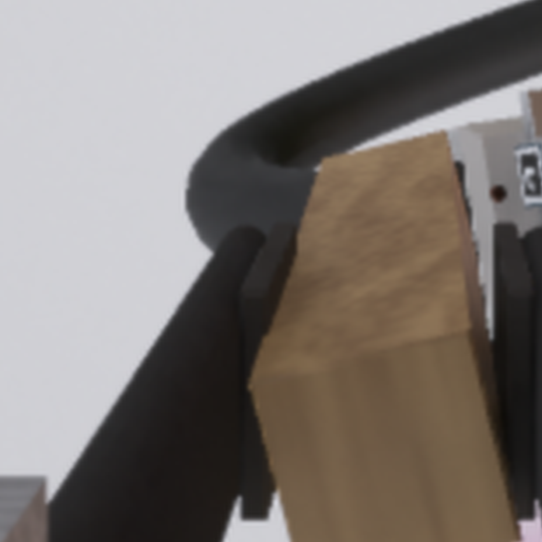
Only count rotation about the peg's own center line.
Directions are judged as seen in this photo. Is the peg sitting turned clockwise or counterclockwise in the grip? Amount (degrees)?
14 degrees counterclockwise
